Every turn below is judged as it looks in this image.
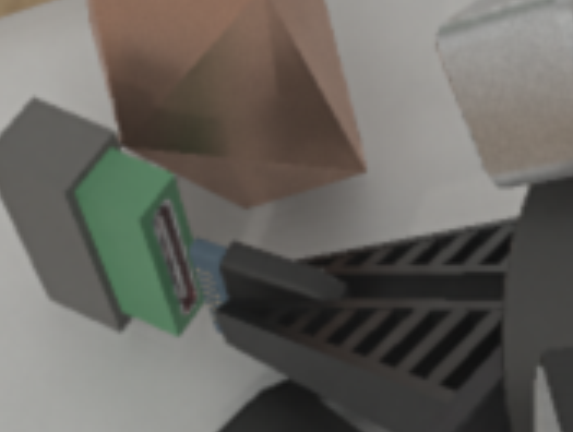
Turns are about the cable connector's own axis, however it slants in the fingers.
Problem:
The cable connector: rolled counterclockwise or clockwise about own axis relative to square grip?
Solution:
counterclockwise

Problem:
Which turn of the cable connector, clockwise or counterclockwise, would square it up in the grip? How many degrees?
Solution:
clockwise, 24°
